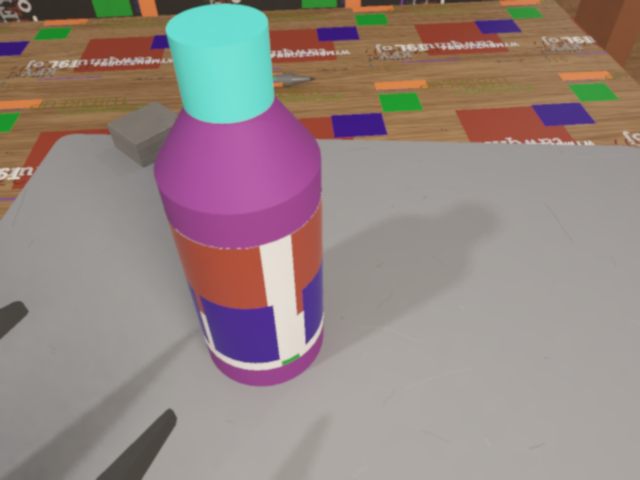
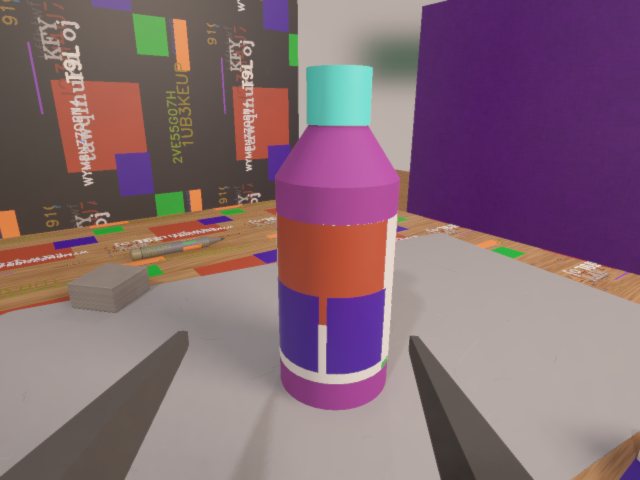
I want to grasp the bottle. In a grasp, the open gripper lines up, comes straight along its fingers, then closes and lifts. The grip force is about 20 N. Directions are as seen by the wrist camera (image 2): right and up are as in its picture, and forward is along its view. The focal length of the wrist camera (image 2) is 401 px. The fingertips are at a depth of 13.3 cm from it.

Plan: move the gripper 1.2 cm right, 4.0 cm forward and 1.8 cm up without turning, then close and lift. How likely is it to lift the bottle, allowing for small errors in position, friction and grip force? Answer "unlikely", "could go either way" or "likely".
unlikely

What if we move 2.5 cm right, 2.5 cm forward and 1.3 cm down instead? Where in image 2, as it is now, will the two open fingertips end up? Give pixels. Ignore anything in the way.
[273, 354] and [459, 358]

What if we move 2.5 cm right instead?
[264, 337] and [486, 342]

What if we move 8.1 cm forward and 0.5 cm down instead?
[238, 309] and [375, 312]
